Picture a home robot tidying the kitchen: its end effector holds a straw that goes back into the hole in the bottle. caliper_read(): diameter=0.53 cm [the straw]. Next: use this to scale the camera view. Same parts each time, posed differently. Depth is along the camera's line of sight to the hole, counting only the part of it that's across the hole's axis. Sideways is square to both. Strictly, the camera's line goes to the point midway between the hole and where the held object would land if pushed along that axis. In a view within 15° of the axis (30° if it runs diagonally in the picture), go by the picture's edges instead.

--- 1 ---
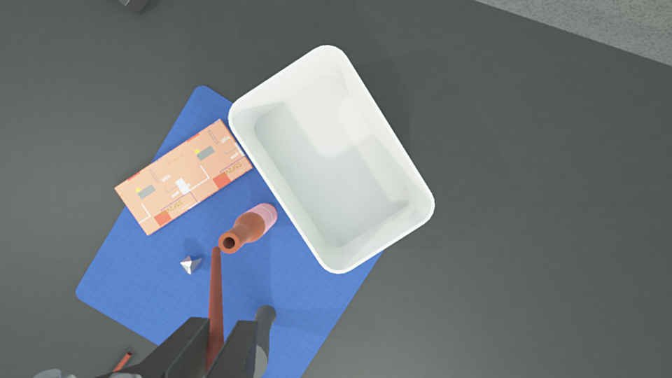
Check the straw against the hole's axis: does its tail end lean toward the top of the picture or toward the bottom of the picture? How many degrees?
2° down

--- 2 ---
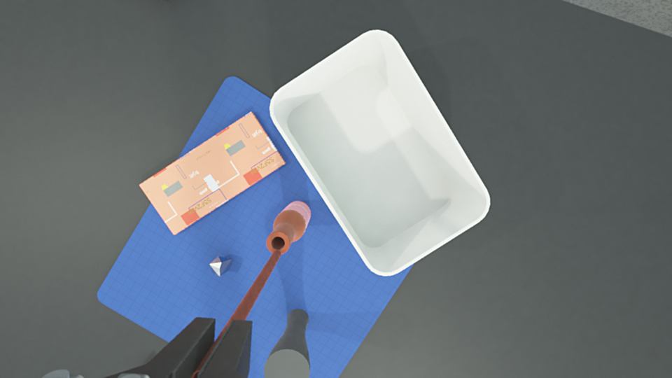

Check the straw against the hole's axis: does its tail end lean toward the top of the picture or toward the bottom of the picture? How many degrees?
0°

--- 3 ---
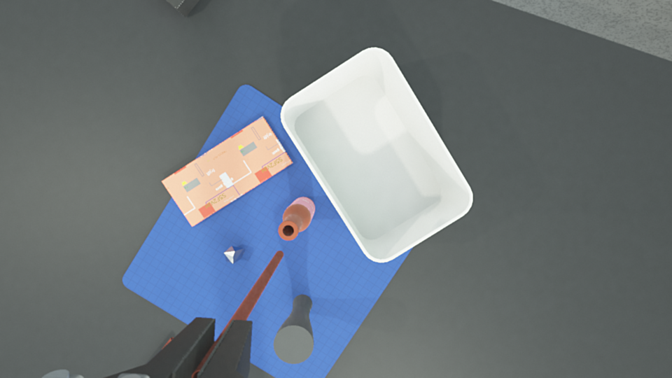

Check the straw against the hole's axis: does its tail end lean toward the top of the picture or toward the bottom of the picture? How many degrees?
0°

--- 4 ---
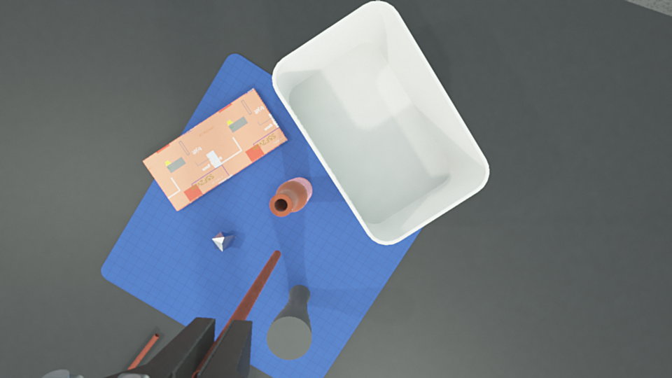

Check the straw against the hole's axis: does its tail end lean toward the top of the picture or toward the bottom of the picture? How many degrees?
0°

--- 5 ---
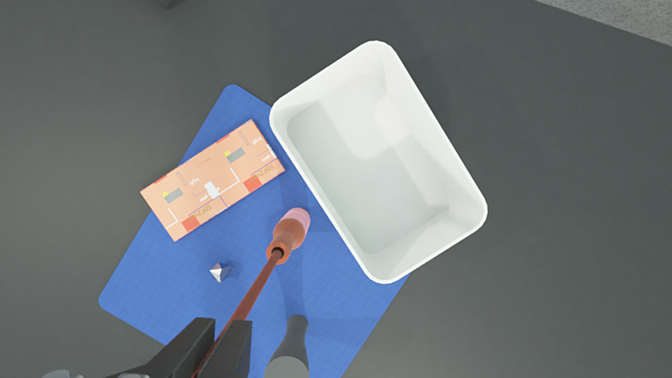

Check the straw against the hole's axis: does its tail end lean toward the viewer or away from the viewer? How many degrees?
0°

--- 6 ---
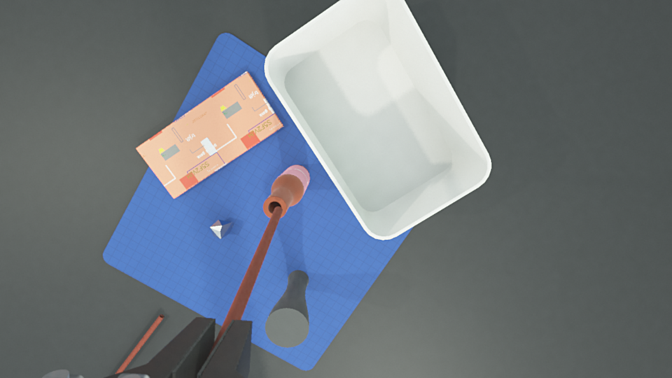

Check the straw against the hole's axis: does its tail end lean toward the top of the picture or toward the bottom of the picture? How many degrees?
10° down

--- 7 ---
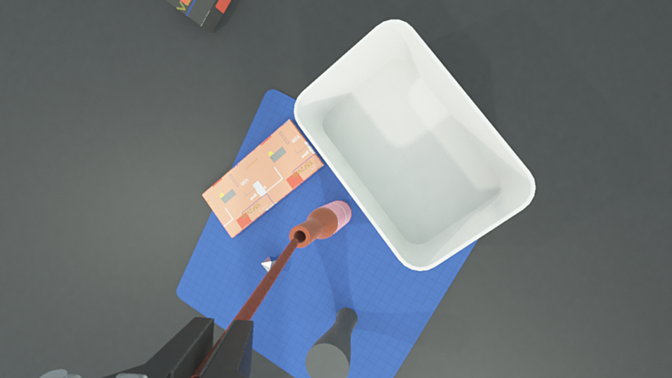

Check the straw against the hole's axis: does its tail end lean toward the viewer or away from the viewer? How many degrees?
4° toward

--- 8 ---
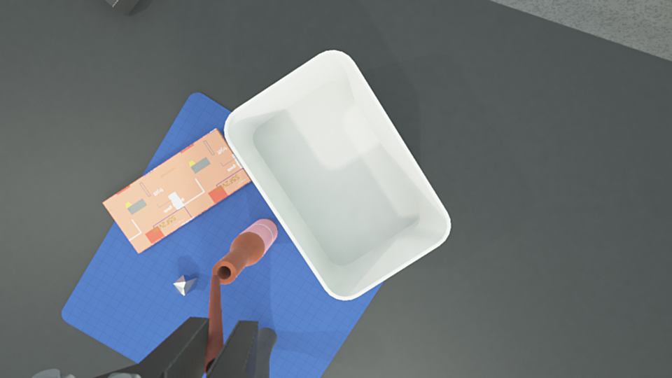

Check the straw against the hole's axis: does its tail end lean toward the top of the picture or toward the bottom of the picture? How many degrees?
8° up
